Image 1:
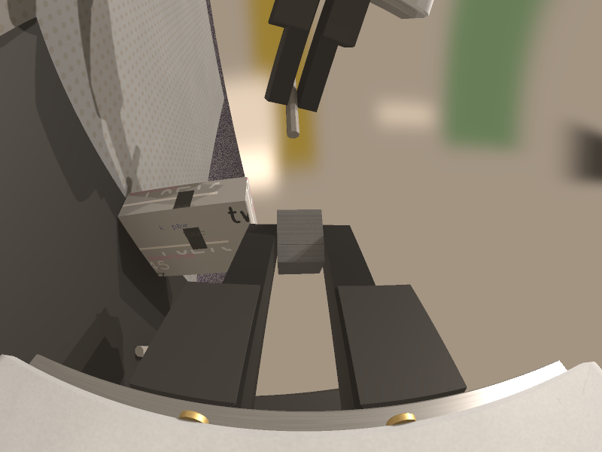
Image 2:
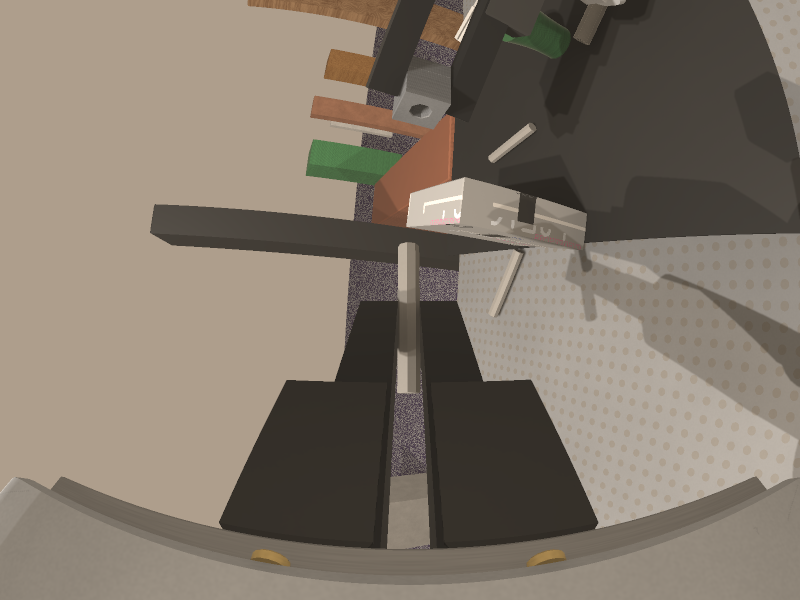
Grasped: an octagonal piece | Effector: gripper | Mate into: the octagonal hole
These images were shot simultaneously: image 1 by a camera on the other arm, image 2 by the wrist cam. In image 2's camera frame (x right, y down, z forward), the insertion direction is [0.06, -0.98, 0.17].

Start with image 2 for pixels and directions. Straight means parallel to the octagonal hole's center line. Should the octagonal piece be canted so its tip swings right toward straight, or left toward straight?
Right
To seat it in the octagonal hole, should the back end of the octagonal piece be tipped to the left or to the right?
left
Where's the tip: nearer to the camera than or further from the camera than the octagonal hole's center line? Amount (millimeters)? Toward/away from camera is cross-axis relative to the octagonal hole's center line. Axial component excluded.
6.6 mm further
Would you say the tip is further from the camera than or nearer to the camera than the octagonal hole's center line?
further
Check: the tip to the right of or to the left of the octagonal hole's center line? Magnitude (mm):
1.6 mm left
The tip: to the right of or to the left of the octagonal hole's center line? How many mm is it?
1.6 mm left
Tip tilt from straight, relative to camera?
6° away from the camera.
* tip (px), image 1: [293, 135]
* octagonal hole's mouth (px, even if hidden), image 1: [298, 219]
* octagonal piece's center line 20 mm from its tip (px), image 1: [291, 111]
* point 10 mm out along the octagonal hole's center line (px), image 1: [297, 200]
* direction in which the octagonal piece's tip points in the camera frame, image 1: [0.06, 0.96, -0.28]
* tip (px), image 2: [408, 246]
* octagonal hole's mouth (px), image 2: [420, 111]
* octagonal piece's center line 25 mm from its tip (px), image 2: [408, 310]
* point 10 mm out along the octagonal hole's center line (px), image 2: [419, 129]
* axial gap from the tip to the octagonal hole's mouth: 59.9 mm
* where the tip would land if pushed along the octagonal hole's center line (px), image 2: [416, 120]
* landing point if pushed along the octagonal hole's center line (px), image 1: [296, 225]
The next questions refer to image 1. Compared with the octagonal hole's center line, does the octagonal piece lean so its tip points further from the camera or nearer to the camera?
further
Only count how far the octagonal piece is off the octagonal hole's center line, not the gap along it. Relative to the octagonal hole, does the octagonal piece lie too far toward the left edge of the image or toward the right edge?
It lies too far toward the left edge.
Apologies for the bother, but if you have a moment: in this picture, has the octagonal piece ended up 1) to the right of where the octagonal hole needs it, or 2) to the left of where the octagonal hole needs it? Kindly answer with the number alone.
2
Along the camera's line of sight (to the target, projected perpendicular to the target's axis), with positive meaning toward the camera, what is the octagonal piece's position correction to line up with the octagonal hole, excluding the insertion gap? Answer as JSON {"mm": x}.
{"mm": 6.7}
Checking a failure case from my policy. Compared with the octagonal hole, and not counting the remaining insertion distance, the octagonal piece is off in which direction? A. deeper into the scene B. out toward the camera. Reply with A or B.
A
